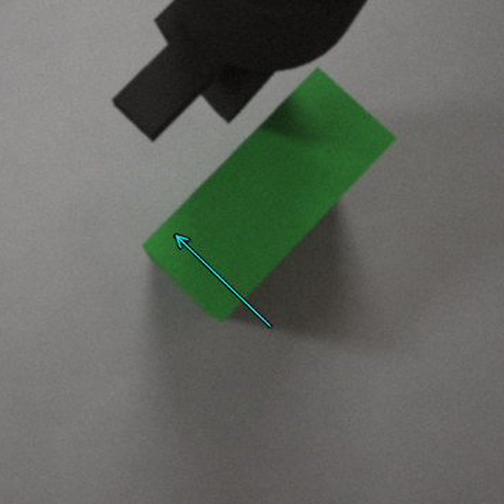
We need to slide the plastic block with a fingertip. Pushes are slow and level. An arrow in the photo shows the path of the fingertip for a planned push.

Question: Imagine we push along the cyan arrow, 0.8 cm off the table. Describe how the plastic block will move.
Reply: It slides, and turns clockwise by about 50° (seen from above).
